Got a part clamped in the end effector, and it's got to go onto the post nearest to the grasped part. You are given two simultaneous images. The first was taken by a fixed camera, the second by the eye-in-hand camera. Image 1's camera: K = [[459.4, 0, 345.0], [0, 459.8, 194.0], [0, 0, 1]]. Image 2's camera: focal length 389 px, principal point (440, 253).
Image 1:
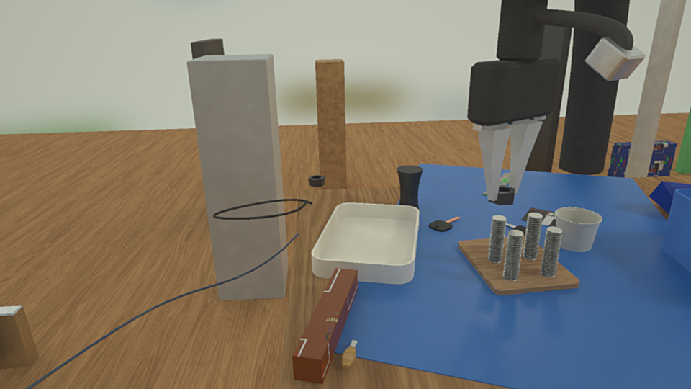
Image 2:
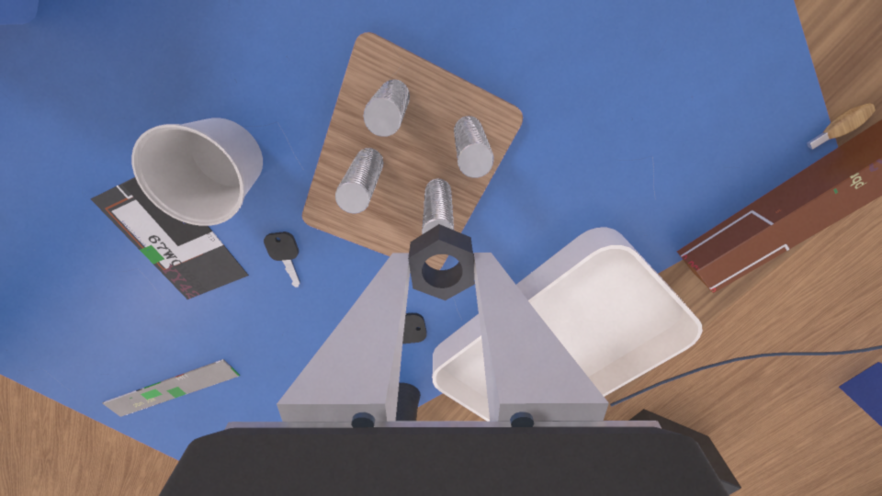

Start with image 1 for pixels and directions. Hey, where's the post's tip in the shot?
(499, 217)

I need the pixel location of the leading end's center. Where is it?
(501, 200)

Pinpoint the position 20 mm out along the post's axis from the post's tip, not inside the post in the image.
(501, 201)

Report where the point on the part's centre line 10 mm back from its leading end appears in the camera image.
(502, 192)

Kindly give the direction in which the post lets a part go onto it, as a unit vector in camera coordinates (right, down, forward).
[0.02, 0.94, 0.35]

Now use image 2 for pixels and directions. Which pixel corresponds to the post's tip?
(438, 233)

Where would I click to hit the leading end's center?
(442, 254)

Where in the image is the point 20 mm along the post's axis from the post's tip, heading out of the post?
(437, 255)

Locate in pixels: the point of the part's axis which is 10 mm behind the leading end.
(442, 266)

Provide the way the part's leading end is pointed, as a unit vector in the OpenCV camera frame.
[0.00, -0.52, 0.85]

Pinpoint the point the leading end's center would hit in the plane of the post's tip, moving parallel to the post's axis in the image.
(441, 231)

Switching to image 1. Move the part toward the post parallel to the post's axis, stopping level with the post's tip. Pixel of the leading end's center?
(499, 218)

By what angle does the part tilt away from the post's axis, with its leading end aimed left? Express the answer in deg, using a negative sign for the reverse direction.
0

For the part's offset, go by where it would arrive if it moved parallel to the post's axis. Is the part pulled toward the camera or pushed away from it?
pulled

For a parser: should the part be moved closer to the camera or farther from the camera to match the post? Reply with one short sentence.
It should be moved farther from the camera.

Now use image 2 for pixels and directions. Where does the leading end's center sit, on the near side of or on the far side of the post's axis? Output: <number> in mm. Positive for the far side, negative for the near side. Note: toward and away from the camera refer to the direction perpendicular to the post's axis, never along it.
-1

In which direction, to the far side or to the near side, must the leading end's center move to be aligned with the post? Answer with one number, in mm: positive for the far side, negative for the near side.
1
